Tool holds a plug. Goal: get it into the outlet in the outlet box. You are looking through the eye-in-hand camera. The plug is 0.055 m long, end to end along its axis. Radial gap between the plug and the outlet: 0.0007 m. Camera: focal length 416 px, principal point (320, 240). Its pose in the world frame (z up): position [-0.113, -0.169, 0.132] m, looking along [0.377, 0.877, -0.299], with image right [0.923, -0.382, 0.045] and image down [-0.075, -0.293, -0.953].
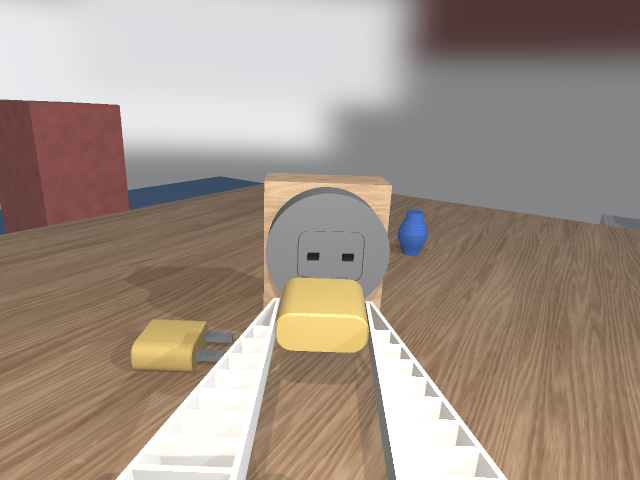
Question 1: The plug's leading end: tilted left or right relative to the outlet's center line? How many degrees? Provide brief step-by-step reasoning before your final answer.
Leading end at (323, 279)
50 mm back along its center line: (321, 327)
If it were straight, that would be at (330, 323)
The difference has a component of 9.7 px left
At about 2.24 px/mm, that's 9.7 / 2.24 = 4.3 mm
Its back end leans asin(4.3 / 50) = 5° that way, so its leading end points right
Answer: right, 5°
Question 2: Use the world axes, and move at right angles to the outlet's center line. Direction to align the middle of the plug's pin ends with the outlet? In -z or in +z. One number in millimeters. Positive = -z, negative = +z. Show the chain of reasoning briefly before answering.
Move right ≈ 6.8 mm, along [0.92, -0.32, 0.23]
Move away from the camera ≈ -0.3 mm, along [0.22, -0.08, -0.97]
z: 6.8 × 0.23 + -0.3 × -0.97 = 1.9 mm
Answer: -1.9
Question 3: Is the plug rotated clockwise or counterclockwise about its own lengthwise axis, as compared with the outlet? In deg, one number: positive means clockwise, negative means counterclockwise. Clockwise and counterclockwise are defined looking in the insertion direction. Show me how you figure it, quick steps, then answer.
Across its leading end, its midline runs from (298, 278) to (348, 280)
Matched to the outlet, that would run from (298, 277) to (348, 280)
So it's rolled about 1° counterclockwise
Answer: -1
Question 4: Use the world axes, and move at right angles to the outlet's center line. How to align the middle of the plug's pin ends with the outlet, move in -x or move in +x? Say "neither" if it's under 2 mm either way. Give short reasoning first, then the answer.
Move right ≈ 6.8 mm, along [0.92, -0.32, 0.23]
Move away from the camera ≈ -0.3 mm, along [0.22, -0.08, -0.97]
x: 6.8 × 0.92 + -0.3 × 0.22 = 6.2 mm
Answer: +x
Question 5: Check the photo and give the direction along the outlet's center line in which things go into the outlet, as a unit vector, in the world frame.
[0.33, 0.94, 0.00]
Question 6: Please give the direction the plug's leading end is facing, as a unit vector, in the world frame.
[0.40, 0.92, 0.05]
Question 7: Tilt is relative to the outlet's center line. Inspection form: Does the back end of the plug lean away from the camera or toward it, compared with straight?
The back end leans 2° away from the camera.
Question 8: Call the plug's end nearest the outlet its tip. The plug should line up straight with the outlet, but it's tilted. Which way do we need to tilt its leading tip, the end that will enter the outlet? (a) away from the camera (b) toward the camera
a
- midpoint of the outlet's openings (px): (330, 256)
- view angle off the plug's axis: 26°
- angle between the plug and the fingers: 0°
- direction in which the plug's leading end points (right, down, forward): [0.02, -0.35, 0.94]
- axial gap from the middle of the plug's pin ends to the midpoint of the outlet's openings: 32.0 mm
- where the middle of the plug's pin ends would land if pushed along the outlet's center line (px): (320, 259)
